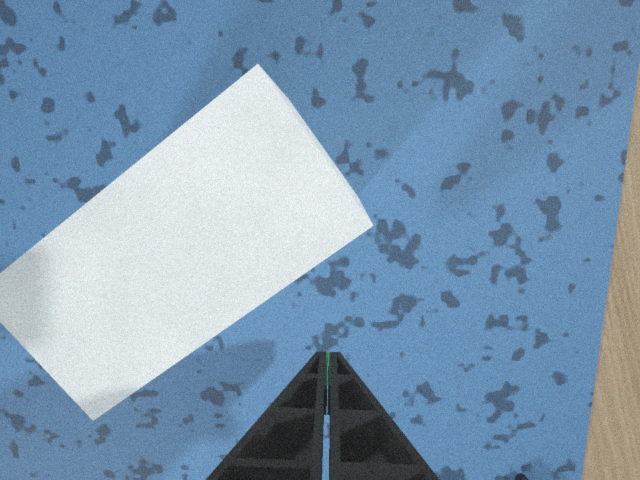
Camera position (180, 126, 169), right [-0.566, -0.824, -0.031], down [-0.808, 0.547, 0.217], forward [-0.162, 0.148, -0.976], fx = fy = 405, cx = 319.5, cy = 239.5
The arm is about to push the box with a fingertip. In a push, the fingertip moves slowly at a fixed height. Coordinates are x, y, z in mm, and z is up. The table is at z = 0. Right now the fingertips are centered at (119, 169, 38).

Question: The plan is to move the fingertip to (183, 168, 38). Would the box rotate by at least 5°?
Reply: Yes.
